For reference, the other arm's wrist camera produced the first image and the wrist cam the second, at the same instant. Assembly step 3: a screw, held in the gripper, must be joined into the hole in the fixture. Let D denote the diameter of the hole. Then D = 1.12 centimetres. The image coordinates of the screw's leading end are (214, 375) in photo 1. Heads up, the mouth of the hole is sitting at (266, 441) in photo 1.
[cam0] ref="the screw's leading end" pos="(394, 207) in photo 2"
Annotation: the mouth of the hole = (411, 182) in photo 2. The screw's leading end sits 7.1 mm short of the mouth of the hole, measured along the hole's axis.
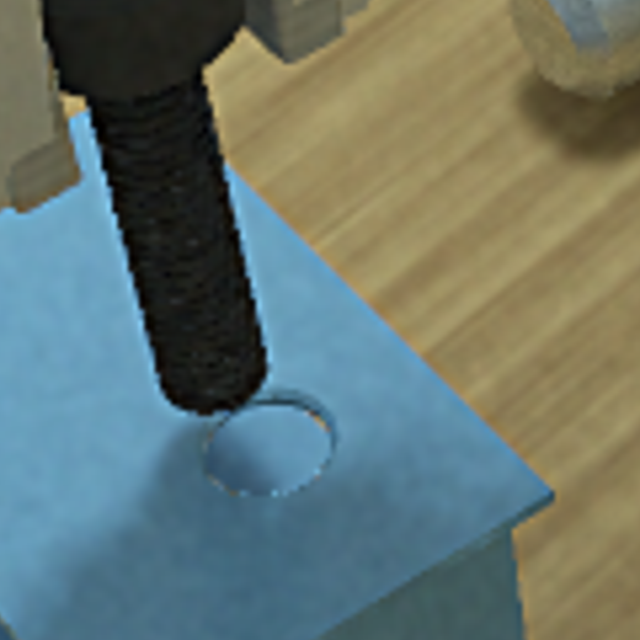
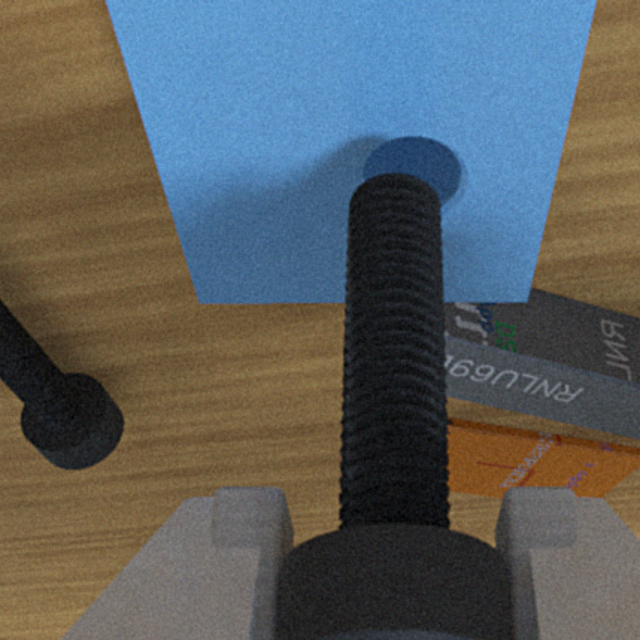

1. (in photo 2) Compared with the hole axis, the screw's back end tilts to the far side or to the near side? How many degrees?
1° to the near side
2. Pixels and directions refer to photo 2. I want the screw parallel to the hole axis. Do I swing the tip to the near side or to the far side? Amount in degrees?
1° to the near side
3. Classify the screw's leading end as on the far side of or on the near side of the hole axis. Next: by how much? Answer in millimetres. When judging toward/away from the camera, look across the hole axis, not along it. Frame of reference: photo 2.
3 mm to the near side
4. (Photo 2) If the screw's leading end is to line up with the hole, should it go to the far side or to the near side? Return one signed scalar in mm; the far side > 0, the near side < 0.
3
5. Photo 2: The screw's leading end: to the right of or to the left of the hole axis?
left
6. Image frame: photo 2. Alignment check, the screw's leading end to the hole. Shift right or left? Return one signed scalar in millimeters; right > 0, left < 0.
2
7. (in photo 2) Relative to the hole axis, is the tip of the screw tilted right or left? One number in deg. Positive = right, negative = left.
1
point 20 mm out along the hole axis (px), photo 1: (235, 283)
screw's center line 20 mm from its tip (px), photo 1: (175, 212)
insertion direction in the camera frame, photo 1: [0.10, 0.74, 0.66]
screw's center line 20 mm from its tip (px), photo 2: (394, 363)
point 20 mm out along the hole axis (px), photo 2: (415, 327)
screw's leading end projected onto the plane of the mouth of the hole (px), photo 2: (393, 157)
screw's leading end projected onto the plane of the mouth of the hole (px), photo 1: (225, 430)
